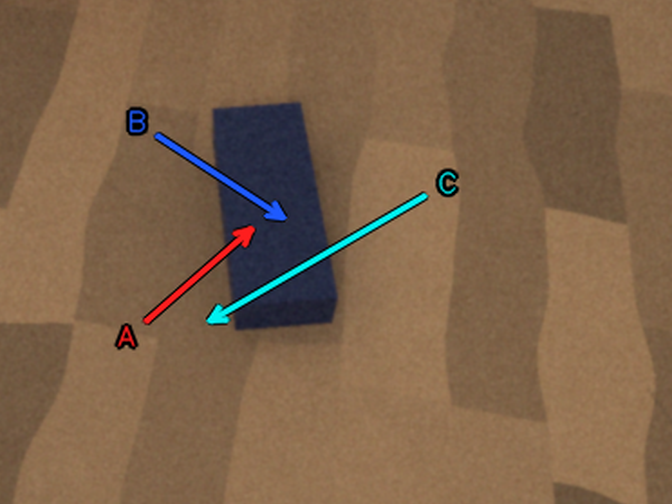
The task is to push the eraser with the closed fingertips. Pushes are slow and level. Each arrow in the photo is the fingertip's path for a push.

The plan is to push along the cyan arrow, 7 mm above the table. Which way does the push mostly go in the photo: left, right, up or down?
left

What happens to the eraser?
It slides, and turns clockwise by about 45° (seen from above).
